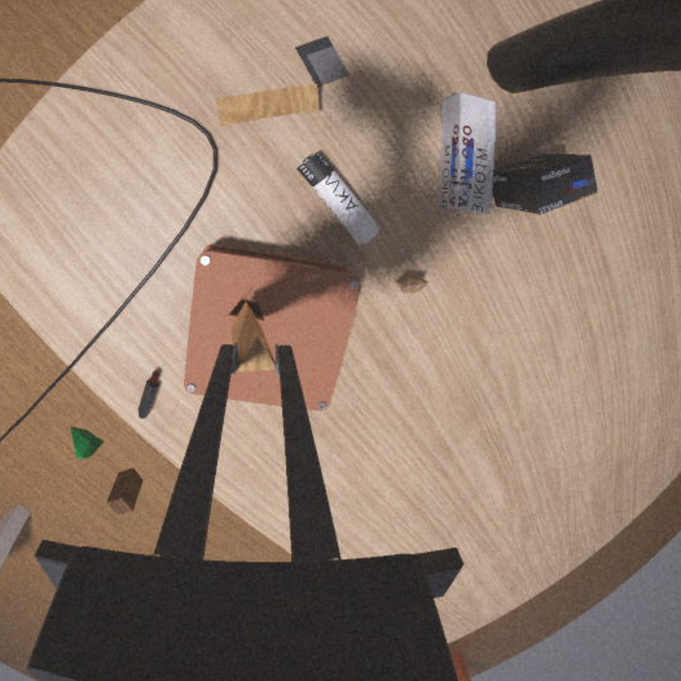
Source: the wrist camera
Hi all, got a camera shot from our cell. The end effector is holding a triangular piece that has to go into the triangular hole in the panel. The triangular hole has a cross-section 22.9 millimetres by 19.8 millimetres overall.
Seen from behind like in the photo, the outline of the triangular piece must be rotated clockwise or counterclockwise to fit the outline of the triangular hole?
clockwise
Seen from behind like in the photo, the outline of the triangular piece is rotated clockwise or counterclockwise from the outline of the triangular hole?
counterclockwise
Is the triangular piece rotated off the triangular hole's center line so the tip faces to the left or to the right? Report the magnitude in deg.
6° left
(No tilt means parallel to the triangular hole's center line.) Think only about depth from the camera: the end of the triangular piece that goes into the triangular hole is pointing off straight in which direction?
Away from the camera
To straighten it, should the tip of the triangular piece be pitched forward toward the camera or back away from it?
The tip should be pitched forward toward the camera.
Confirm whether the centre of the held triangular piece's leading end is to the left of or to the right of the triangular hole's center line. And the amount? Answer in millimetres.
1 mm left
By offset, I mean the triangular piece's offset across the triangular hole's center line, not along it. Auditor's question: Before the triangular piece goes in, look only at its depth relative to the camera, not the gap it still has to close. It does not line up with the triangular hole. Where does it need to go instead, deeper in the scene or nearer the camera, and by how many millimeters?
Nearer the camera, 3 mm
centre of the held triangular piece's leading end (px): [246, 318]
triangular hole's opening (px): [248, 307]
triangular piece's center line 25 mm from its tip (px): [249, 332]
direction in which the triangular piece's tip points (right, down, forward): [-0.10, -0.34, 0.94]
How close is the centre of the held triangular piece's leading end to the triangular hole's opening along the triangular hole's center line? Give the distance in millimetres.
Can't tell exactly from this far: about 0 to 26 mm. A closer look would settle it.
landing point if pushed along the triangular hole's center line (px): [246, 311]
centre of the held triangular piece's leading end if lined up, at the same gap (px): [248, 314]
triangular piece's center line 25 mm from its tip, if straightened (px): [245, 334]
